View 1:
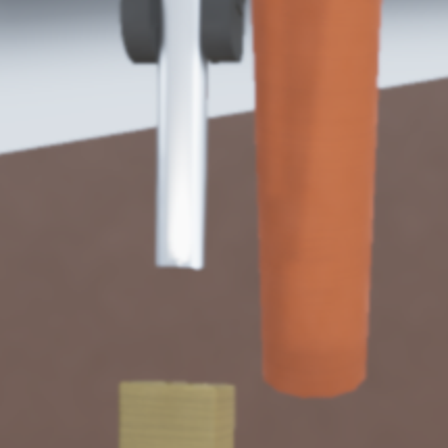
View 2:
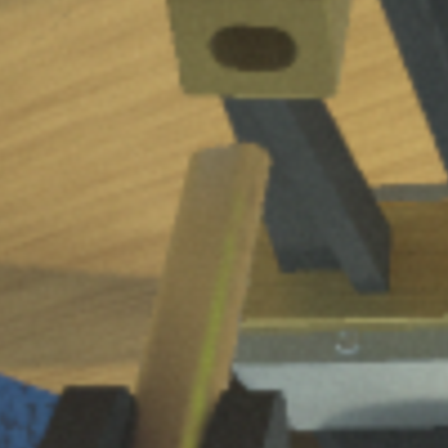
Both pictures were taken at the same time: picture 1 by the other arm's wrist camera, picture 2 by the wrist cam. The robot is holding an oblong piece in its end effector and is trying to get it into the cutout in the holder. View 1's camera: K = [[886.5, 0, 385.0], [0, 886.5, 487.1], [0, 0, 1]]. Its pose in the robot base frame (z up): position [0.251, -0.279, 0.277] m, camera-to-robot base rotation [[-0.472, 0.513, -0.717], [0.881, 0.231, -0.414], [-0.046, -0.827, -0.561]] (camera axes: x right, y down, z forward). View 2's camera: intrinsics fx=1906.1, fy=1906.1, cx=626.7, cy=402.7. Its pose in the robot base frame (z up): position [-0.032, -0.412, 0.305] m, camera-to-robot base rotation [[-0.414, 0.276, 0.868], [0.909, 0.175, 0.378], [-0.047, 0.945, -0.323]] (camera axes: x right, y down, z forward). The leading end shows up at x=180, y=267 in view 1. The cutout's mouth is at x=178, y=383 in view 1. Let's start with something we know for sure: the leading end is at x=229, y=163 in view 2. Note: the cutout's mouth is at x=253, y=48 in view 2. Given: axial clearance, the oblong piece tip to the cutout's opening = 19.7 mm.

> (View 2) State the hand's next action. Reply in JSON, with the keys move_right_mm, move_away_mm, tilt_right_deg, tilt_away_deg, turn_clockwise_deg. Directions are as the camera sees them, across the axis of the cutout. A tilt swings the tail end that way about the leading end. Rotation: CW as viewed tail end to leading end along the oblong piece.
{"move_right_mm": 0.0, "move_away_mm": 0.0, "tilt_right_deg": 0, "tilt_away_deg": 0, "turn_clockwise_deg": 13}

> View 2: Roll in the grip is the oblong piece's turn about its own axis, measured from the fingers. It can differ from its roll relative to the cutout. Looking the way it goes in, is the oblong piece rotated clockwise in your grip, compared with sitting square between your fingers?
No

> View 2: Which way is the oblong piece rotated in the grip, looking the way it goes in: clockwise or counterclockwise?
counterclockwise

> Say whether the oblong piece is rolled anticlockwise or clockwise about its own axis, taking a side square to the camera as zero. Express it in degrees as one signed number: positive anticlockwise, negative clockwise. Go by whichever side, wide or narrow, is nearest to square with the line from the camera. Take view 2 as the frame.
29
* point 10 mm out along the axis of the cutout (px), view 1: x=179, y=325
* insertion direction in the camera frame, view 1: [-0.05, 0.99, 0.14]
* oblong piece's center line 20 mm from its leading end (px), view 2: x=200, y=300
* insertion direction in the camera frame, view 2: [-0.02, -0.71, 0.71]
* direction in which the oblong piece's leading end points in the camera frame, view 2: [-0.02, -0.71, 0.71]
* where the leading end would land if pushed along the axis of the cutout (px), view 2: x=253, y=48
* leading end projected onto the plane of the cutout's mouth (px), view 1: x=179, y=383
